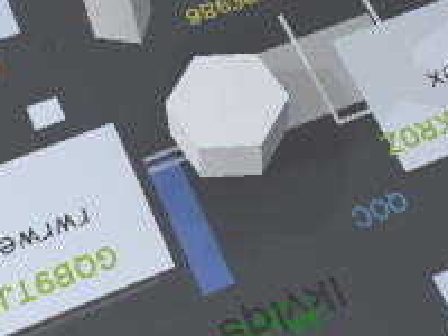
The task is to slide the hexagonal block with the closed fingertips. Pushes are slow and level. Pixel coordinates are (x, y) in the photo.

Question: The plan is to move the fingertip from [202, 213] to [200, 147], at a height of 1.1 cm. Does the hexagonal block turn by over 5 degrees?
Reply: Yes
